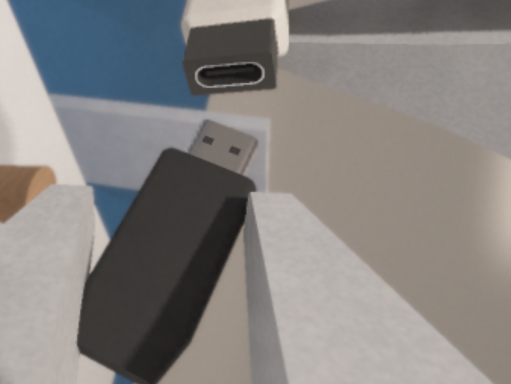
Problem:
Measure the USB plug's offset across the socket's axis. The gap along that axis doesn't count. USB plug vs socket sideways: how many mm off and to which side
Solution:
1.1 mm, right
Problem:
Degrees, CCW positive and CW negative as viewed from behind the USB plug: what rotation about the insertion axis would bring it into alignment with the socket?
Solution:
16.8°
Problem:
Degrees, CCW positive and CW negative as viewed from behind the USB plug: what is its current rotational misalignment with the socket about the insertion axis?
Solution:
-16.8°
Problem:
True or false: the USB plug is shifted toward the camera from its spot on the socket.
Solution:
False
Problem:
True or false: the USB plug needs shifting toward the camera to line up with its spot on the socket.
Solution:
True
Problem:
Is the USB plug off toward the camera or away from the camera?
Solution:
away from the camera
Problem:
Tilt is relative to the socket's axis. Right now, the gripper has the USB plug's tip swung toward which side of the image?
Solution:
Right
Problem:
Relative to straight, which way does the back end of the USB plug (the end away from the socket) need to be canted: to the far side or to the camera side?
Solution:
Camera side
